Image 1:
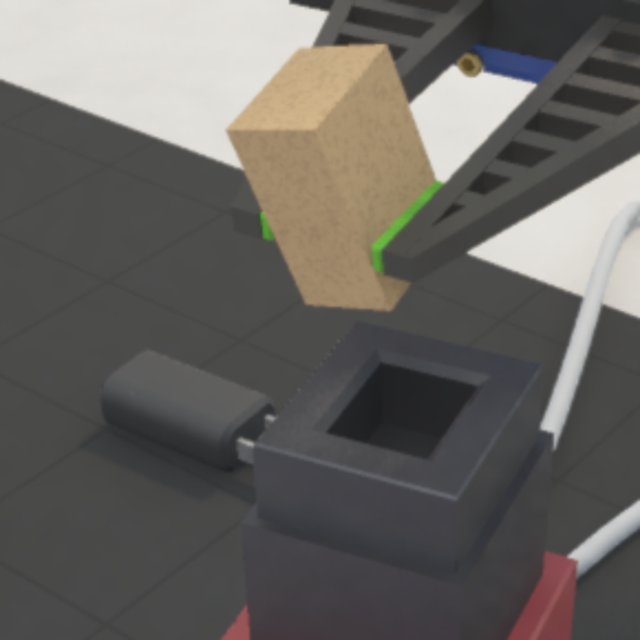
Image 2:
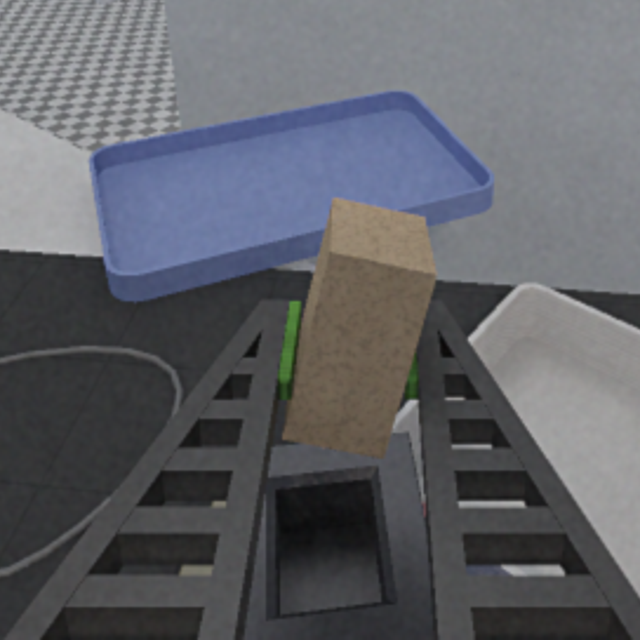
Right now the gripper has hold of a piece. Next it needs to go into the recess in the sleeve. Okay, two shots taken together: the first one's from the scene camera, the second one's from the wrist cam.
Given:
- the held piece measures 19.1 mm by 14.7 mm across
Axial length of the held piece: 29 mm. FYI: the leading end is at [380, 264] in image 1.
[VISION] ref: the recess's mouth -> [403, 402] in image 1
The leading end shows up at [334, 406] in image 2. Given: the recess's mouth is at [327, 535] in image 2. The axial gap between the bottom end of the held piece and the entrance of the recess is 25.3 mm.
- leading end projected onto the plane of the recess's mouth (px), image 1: [381, 409]

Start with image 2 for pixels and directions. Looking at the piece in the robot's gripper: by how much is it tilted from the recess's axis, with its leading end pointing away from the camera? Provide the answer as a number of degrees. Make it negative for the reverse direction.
-12

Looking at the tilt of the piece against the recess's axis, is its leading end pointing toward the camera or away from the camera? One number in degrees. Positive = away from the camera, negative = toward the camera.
-12
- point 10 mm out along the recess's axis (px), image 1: [403, 347]
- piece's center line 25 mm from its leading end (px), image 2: [374, 259]

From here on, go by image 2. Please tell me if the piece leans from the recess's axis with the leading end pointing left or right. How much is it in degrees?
left, 16°

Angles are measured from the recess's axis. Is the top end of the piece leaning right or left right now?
Right
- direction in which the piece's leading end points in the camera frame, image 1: [0.33, 0.68, 0.65]

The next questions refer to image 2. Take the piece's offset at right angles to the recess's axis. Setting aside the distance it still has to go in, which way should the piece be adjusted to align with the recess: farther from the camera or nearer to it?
Nearer

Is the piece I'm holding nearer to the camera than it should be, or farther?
It's farther than it should be.
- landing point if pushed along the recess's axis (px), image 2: [339, 516]
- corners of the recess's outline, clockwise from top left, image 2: [274, 483], [370, 473], [387, 595], [275, 609]
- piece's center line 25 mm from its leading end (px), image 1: [317, 115]
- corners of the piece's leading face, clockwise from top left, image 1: [370, 222], [453, 225], [391, 311], [306, 304]

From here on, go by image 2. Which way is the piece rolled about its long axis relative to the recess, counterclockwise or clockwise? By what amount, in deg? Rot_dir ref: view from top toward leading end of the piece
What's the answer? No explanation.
clockwise, 7°

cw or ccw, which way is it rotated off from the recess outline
cw

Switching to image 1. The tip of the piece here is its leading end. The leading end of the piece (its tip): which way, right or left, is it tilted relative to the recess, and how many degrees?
Right, 19°
